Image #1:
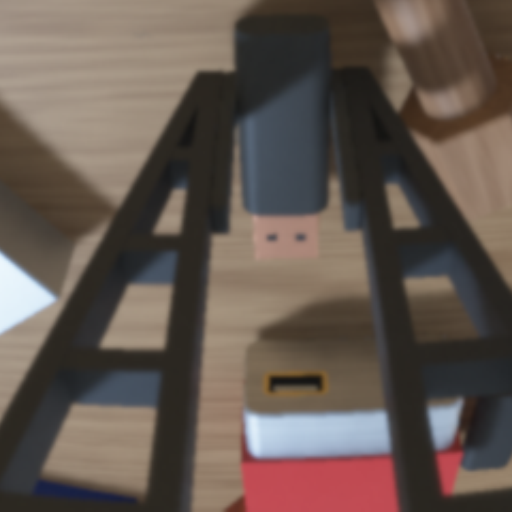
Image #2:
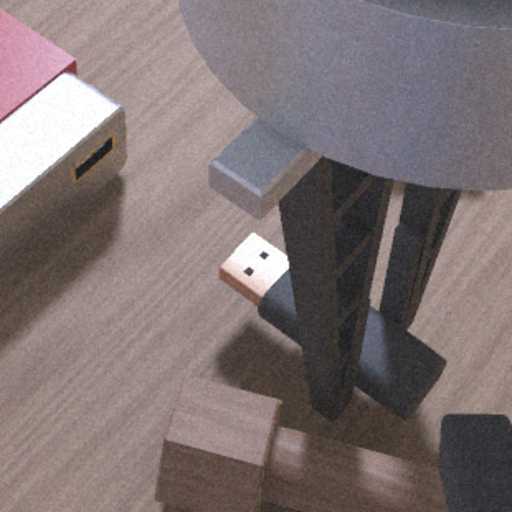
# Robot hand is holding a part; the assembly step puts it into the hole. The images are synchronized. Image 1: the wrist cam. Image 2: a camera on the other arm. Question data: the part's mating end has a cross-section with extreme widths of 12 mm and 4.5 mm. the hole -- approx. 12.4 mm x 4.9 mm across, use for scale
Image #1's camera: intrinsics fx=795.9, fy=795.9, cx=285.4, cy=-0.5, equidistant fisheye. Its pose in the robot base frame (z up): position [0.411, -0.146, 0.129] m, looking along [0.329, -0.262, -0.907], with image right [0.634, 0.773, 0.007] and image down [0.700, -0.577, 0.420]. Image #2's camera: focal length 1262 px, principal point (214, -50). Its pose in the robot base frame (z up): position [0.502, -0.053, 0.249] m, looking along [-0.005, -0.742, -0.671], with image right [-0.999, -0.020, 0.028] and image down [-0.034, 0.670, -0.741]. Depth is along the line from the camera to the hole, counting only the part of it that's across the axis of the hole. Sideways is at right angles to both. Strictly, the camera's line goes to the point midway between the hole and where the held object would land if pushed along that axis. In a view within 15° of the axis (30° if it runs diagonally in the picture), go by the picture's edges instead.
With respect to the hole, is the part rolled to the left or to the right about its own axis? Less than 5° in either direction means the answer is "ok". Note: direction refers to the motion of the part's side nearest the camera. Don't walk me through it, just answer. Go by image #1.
ok
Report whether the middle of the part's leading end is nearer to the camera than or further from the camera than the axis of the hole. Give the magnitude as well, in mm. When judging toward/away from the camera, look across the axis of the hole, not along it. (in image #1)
further, 0.9 mm
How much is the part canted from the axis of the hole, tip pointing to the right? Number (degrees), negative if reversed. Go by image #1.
0
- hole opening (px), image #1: (295, 383)
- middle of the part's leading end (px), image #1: (286, 251)
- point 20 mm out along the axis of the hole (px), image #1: (294, 326)
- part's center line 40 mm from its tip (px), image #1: (282, 73)
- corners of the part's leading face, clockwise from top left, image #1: (255, 244), (317, 242), (318, 258), (255, 259)
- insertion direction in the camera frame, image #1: [0.02, 0.91, 0.42]
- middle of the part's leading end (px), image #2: (235, 254)
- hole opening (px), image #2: (93, 158)
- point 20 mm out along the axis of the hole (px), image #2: (158, 203)
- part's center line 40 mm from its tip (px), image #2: (387, 363)
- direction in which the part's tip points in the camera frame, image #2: [-0.77, -0.44, 0.46]
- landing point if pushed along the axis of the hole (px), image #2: (97, 157)
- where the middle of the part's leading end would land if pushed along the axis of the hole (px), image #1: (290, 380)
